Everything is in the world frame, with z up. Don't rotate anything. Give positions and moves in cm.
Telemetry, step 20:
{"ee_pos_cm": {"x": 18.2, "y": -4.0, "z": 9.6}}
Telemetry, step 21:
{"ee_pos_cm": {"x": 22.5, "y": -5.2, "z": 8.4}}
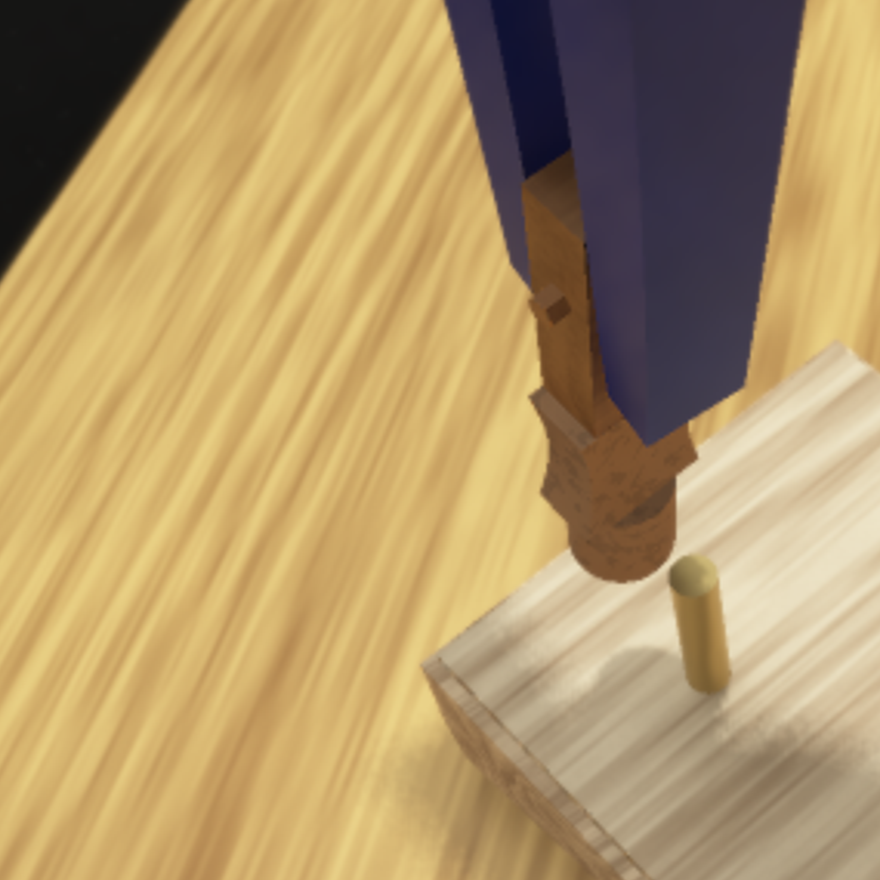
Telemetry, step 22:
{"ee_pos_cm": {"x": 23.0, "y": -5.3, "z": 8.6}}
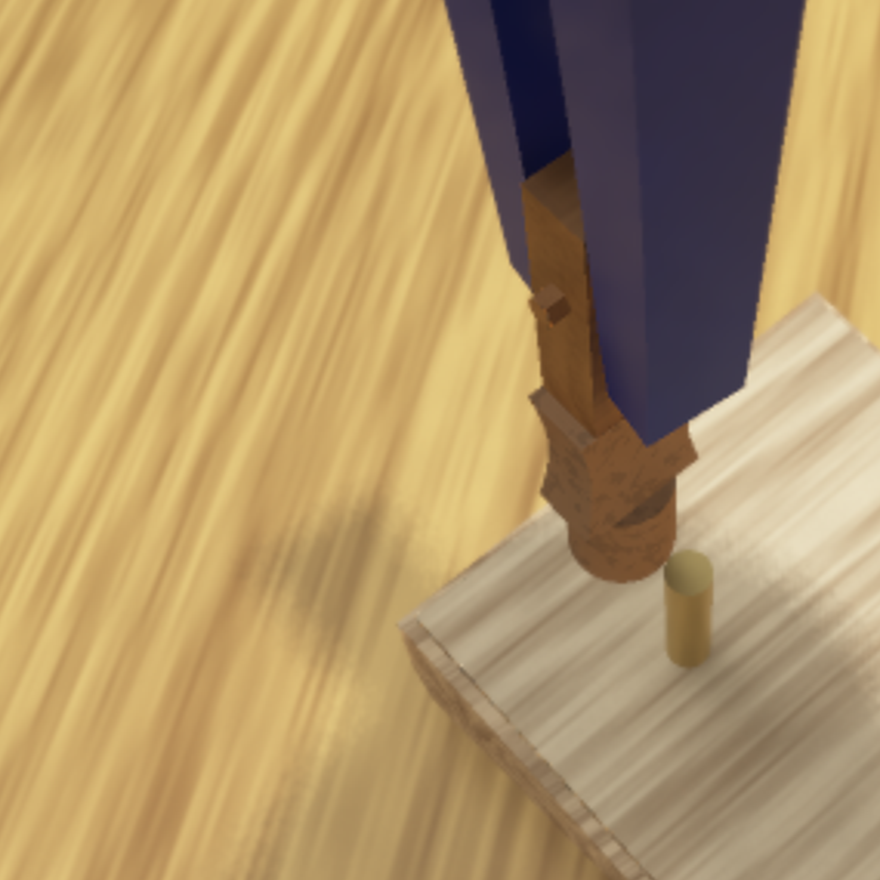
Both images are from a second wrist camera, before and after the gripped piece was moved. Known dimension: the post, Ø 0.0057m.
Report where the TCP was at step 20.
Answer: {"x": 18.2, "y": -4.0, "z": 9.6}
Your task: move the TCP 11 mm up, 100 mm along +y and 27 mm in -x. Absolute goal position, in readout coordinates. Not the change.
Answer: {"x": 20.3, "y": 4.7, "z": 9.7}
